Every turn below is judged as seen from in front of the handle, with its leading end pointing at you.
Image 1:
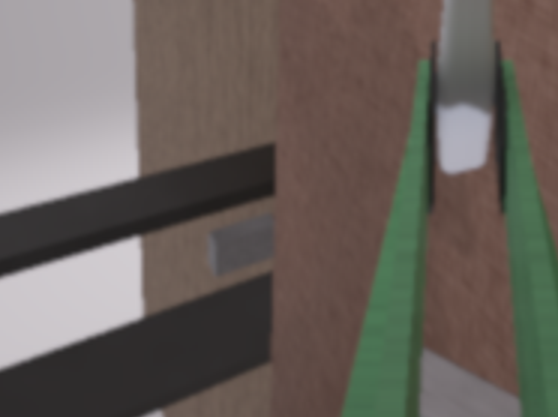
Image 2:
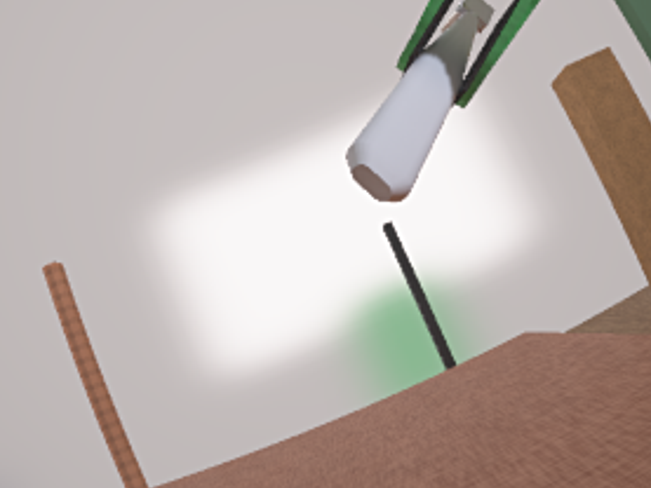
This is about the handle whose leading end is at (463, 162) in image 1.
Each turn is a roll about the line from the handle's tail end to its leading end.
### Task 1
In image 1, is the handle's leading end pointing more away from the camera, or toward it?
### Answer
away

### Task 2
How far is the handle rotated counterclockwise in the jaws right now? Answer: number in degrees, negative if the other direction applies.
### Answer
-12.5

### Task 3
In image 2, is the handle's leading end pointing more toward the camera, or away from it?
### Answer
toward
